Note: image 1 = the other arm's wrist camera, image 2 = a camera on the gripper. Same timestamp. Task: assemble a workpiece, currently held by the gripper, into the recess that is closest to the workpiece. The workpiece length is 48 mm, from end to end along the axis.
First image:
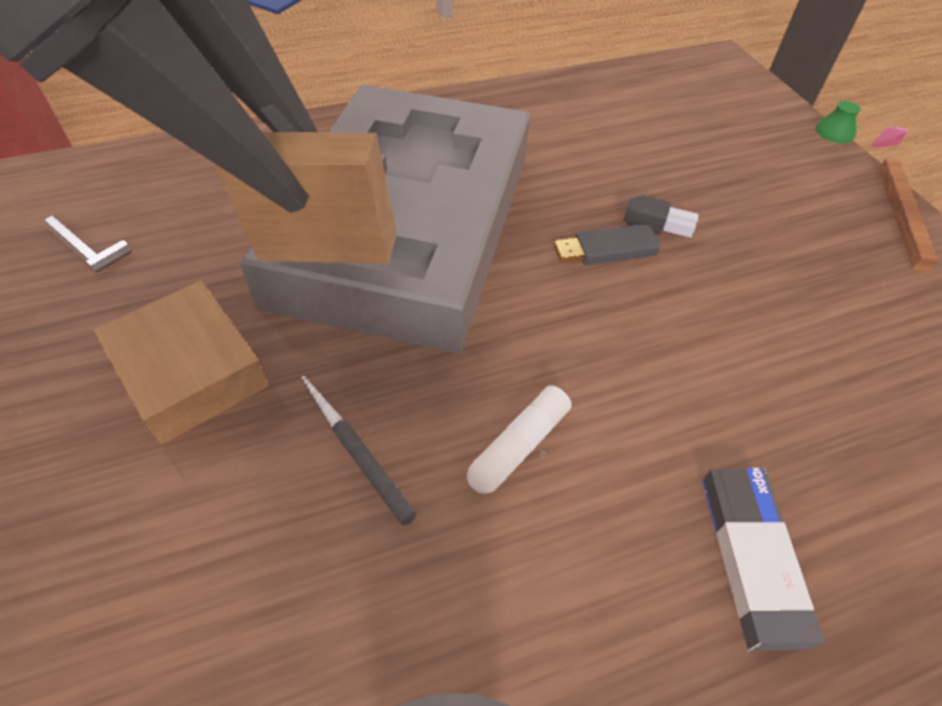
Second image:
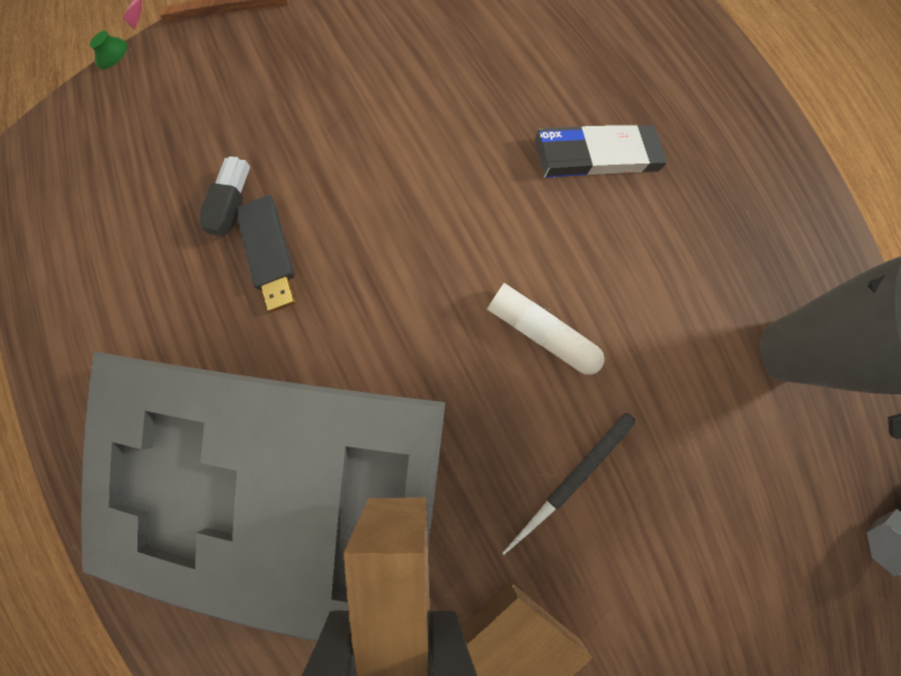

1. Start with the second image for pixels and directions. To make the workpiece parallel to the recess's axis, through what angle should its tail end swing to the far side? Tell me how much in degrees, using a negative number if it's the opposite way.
-5

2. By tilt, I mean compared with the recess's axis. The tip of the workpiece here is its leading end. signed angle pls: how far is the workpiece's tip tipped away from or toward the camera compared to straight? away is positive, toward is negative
-5°

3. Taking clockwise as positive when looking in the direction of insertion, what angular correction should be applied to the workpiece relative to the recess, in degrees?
8°

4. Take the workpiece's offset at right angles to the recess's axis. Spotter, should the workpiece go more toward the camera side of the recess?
Yes

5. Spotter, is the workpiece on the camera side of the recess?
No
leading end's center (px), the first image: [328, 246]
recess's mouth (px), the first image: [366, 248]
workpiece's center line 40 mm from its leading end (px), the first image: [301, 165]
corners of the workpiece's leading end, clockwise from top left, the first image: [271, 230], [397, 233], [388, 264], [258, 260]
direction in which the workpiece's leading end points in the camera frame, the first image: [0.07, 0.62, 0.78]
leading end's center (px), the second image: [400, 573]
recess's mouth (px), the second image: [368, 530]
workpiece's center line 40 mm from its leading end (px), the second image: [392, 634]
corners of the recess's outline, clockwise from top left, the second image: [345, 446], [409, 454], [392, 608], [331, 599]
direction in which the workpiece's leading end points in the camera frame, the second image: [-0.02, 0.03, 1.00]
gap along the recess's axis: 10.2 mm
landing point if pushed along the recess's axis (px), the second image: [402, 564]
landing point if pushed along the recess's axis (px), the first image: [331, 264]
